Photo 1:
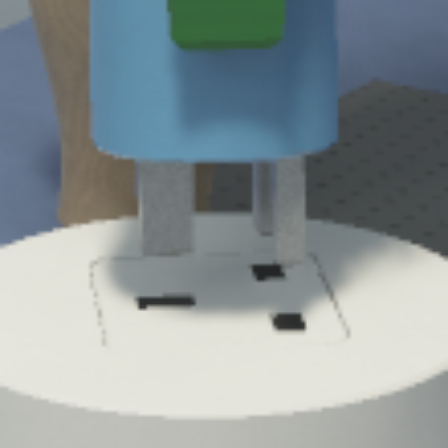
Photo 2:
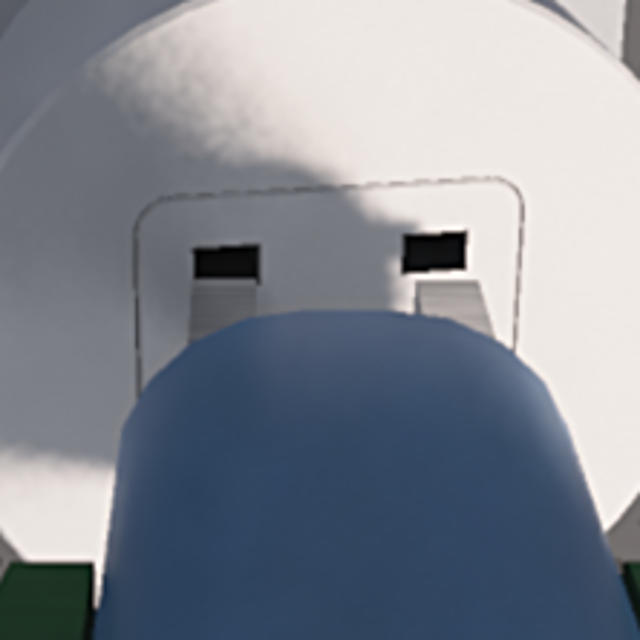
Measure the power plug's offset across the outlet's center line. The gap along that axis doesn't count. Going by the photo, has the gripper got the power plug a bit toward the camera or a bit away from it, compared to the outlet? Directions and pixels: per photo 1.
A bit away from the camera, 1.1 mm.

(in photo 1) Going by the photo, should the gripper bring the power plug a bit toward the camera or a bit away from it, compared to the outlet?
A bit toward the camera, 1.1 mm.

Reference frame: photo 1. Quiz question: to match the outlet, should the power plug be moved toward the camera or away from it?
Toward it

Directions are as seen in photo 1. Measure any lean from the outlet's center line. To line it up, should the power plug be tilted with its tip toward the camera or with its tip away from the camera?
Tilt it 8° with its tip away from the camera.
